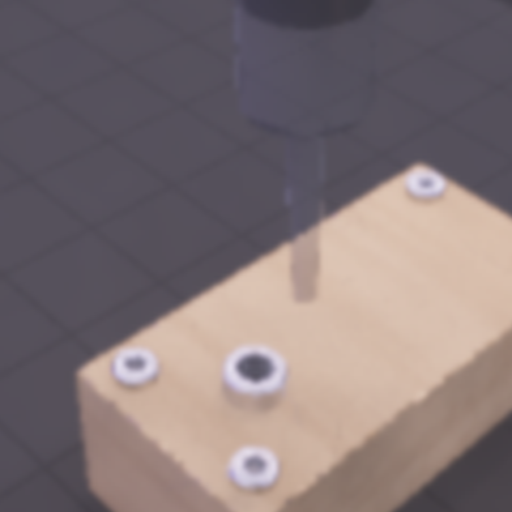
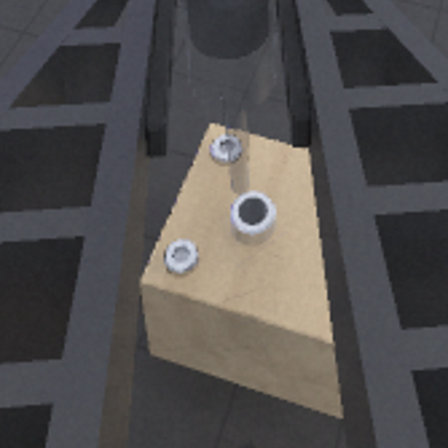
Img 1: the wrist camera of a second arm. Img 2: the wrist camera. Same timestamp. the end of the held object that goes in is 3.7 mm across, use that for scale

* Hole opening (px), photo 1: (255,367)
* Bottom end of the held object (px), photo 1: (304,294)
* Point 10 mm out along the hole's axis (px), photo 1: (259,310)
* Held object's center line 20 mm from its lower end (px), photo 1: (306,142)
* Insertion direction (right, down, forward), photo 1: [-0.05, 0.67, 0.74]
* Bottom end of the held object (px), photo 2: (240,187)
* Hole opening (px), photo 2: (252,210)
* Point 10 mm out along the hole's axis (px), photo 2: (252,177)
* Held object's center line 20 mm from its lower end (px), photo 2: (234,101)
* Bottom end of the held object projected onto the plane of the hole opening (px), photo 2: (242,244)
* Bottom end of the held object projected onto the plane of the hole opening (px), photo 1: (293,394)
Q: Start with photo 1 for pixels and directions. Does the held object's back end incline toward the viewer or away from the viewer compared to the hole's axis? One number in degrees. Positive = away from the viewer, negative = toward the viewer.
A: 0.1
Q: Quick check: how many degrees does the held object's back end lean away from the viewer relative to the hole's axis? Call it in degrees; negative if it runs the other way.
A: 0.1
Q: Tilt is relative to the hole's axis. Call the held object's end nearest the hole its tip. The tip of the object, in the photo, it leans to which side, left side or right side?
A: right
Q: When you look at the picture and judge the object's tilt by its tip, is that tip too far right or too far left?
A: The tip is too far right.
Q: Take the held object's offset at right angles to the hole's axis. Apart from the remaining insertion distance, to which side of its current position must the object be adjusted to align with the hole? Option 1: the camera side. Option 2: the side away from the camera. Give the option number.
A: 2
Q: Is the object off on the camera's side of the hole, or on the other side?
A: the camera's side
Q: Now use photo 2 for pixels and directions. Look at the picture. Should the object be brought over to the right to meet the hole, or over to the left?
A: right
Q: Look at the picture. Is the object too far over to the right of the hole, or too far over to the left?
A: left
